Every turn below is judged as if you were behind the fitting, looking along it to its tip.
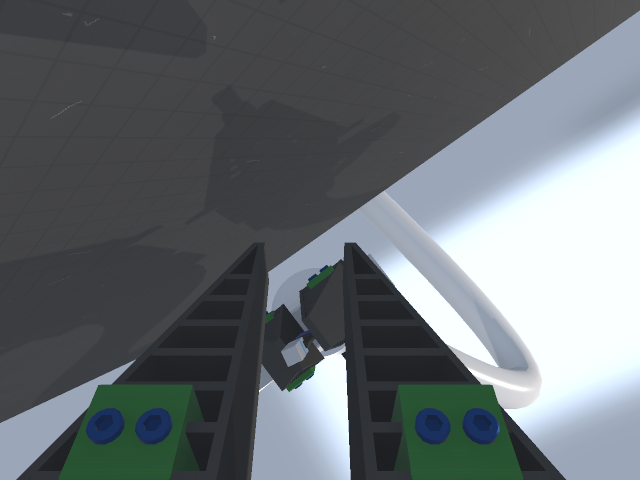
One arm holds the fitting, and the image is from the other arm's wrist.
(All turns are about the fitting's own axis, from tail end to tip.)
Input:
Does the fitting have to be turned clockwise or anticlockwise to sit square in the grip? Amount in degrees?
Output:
12° clockwise
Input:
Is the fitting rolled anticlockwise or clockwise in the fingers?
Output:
anticlockwise
